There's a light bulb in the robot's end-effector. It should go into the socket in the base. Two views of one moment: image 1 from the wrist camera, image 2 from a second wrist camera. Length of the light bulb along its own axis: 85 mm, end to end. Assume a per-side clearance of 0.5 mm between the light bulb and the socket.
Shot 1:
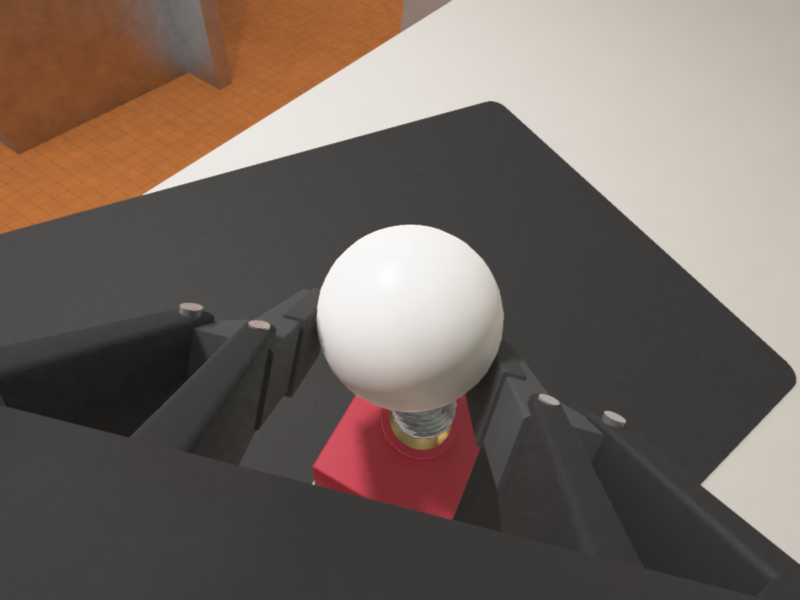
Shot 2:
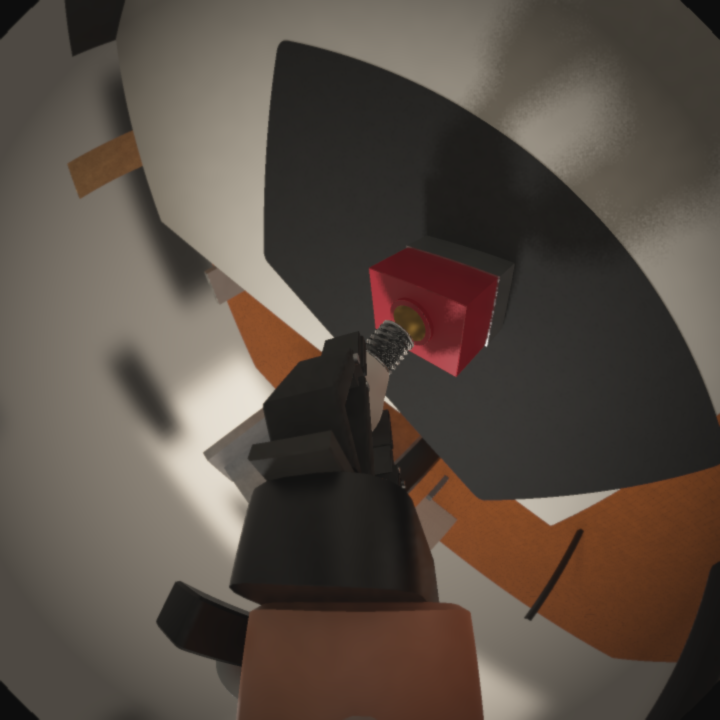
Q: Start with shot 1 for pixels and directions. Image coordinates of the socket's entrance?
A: (420, 417)
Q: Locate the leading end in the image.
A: (424, 410)
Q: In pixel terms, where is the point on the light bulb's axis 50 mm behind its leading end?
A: (412, 334)
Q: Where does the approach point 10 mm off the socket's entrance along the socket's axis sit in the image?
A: (425, 409)
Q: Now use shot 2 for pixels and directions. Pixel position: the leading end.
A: (399, 333)
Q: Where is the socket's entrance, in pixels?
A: (409, 323)
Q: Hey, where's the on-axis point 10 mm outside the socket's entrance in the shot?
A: (399, 331)
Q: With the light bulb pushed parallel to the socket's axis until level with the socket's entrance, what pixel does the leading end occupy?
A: (410, 324)
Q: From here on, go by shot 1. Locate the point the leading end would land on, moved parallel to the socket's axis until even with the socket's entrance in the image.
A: (418, 418)
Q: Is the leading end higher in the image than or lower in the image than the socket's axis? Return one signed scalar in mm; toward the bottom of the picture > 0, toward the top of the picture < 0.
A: 0.6
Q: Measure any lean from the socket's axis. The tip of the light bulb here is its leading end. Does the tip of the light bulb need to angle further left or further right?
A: Further left
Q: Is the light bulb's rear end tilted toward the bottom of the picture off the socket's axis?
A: No
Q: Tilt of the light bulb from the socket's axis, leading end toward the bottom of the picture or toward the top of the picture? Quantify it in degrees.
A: Down, 9°
